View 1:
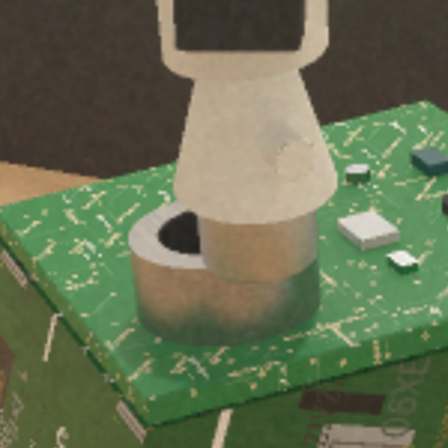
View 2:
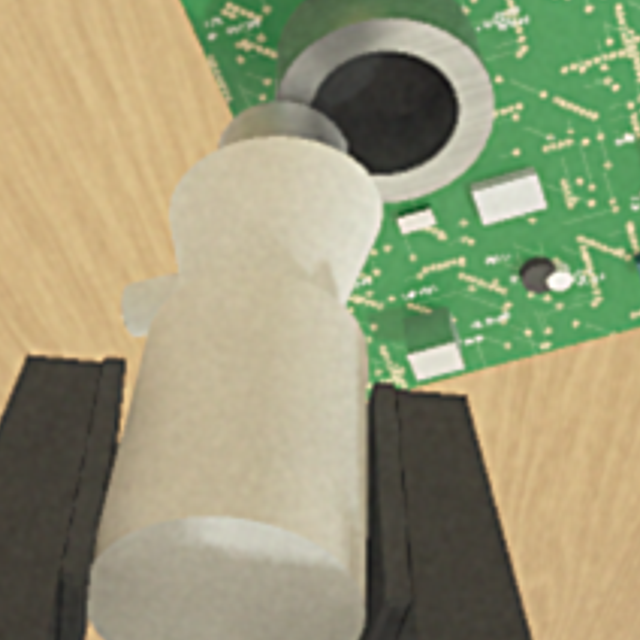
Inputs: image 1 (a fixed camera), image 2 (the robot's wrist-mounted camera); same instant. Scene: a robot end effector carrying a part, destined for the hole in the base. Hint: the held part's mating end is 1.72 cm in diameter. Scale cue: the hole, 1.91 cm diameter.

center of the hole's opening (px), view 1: (221, 228)
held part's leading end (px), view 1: (260, 255)
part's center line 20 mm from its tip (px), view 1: (251, 131)
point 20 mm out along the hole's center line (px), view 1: (209, 105)
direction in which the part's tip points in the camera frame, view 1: [0.15, 0.82, 0.55]
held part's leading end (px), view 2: (283, 152)
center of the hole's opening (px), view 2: (384, 115)
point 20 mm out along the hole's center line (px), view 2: (398, 220)
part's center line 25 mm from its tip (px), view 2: (264, 297)
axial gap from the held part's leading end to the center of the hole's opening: 0.7 mm
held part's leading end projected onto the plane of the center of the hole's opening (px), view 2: (283, 149)
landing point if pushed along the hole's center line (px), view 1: (260, 260)

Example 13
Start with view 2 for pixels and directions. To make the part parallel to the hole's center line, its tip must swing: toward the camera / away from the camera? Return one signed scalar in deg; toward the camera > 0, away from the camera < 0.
0

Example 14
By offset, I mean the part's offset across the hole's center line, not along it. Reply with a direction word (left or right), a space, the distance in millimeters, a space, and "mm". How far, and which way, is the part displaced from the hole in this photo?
left 13.5 mm

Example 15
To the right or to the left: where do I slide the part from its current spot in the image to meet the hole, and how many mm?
To the right, 13.5 mm

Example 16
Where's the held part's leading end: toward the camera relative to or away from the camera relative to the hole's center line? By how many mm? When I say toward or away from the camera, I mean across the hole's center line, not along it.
4.6 mm away

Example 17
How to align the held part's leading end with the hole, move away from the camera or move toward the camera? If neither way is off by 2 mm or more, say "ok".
toward
